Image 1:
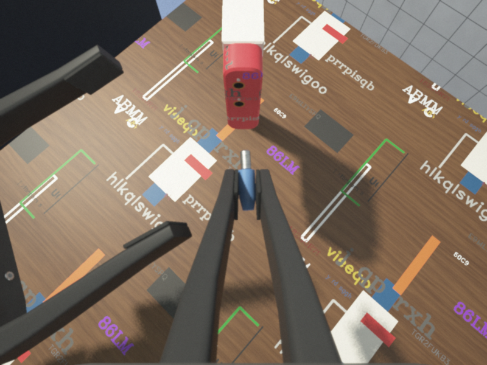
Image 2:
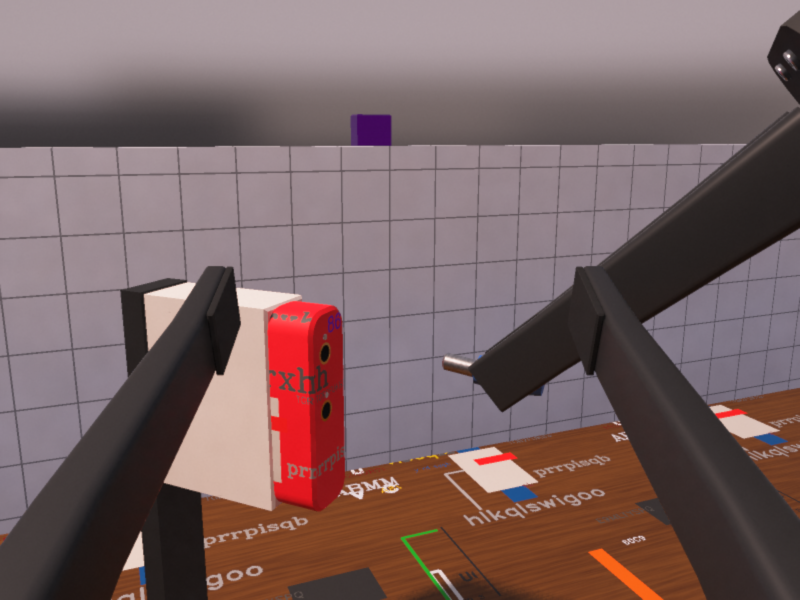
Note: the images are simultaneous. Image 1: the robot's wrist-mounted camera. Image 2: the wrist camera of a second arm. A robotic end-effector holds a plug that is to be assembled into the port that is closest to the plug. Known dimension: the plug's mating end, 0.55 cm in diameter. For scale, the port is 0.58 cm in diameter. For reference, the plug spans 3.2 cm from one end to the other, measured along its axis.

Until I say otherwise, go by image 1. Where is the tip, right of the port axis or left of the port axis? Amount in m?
0.004 m right
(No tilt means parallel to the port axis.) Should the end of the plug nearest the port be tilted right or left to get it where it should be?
right
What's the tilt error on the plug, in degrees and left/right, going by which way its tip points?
3° left
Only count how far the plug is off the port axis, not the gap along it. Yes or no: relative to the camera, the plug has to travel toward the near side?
No
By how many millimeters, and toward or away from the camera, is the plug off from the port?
2 mm toward the camera.
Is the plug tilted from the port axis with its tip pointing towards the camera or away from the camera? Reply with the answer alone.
towards
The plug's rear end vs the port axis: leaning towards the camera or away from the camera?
away
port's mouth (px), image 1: [238, 85]
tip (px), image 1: [245, 150]
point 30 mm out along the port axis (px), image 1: [238, 133]
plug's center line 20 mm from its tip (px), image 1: [247, 187]
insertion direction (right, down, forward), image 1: [0.00, -0.96, 0.29]
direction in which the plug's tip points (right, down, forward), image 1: [-0.05, -0.99, 0.16]
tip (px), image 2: [443, 360]
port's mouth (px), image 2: [324, 353]
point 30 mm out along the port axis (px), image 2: [407, 365]
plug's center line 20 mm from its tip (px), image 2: [505, 376]
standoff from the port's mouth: 0.041 m
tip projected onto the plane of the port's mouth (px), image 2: [330, 344]
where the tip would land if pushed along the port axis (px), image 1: [244, 83]
